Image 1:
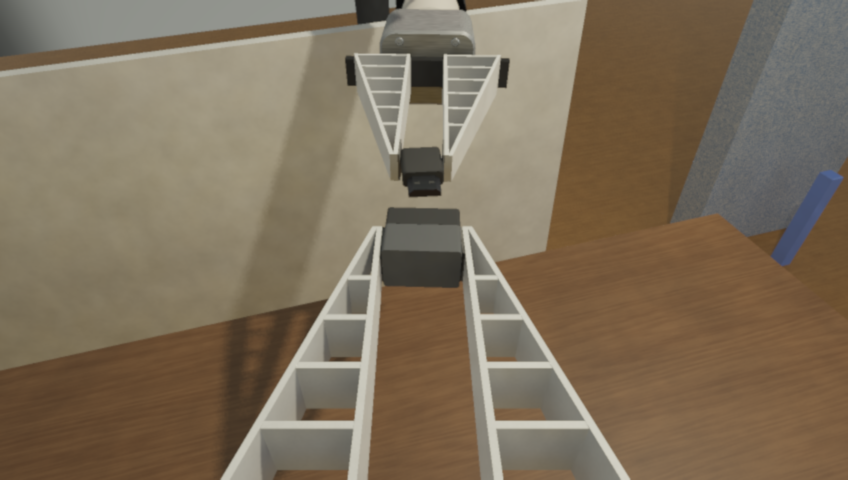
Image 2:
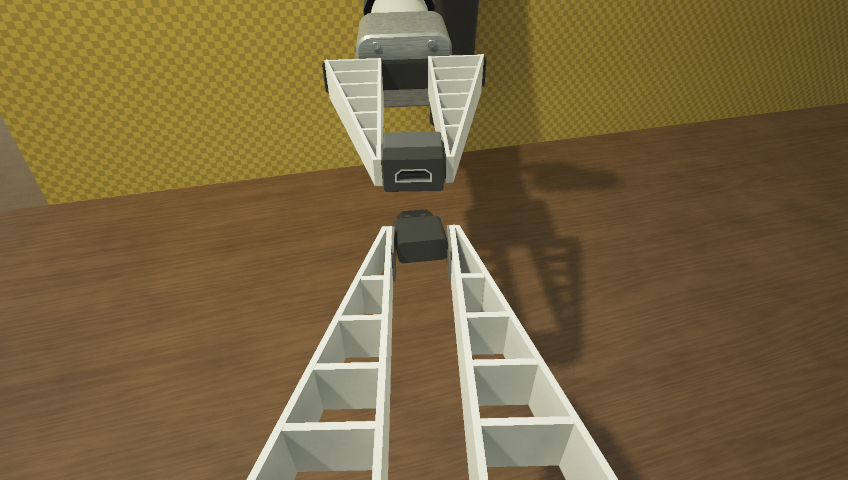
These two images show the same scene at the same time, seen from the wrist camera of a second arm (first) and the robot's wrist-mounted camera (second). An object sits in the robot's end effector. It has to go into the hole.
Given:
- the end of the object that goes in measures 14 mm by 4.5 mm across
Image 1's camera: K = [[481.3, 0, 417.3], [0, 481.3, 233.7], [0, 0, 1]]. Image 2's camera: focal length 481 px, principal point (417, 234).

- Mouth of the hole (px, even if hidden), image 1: (423, 225)
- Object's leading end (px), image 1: (425, 193)
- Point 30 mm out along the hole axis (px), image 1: (425, 181)
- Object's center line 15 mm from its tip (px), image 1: (422, 170)
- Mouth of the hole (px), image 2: (413, 175)
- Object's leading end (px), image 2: (414, 214)
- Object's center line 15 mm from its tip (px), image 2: (419, 234)
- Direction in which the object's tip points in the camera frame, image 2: [-0.13, -0.53, 0.84]
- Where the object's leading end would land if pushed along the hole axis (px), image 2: (413, 180)
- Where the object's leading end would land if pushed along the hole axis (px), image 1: (423, 230)

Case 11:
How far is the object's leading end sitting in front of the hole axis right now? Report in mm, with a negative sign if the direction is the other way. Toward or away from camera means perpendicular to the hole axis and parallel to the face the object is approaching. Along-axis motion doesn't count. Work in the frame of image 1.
-3

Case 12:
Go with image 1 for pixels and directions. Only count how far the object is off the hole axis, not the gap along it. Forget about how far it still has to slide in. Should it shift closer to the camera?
Yes

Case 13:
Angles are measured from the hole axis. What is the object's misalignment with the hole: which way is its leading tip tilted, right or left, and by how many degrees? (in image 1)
Right, 7 degrees

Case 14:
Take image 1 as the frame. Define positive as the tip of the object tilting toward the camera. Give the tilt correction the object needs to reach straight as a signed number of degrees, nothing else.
7

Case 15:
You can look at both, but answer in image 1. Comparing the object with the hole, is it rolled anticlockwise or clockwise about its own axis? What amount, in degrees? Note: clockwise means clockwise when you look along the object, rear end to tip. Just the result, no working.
0°
